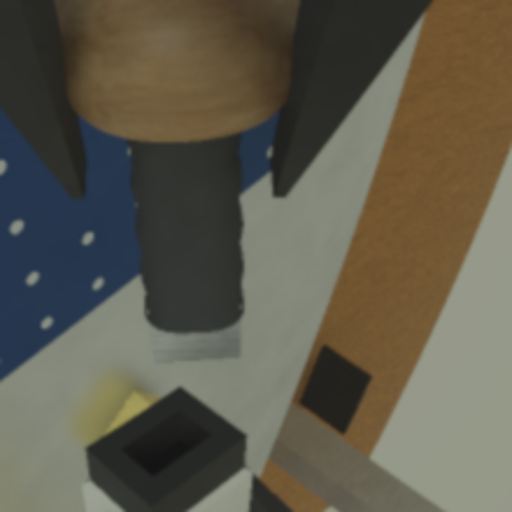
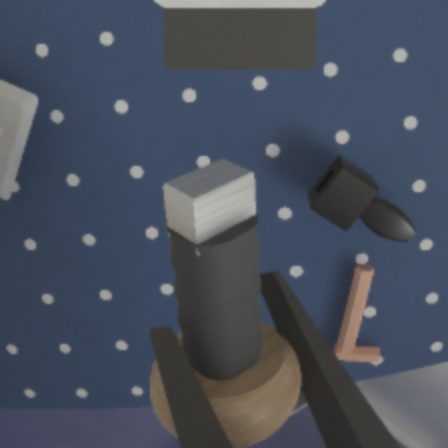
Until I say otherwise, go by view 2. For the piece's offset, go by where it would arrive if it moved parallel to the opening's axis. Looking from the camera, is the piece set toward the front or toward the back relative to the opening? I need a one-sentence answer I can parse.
It is set toward the front.
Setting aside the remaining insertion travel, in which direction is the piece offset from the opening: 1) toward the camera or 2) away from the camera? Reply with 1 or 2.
1
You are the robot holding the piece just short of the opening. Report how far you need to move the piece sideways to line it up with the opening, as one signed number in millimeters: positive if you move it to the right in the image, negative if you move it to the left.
+7 mm
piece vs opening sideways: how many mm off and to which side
7 mm, left
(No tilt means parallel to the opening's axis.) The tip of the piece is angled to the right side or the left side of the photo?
It is angled to the left side.
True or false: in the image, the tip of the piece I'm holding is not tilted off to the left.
False
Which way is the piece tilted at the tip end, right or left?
Left
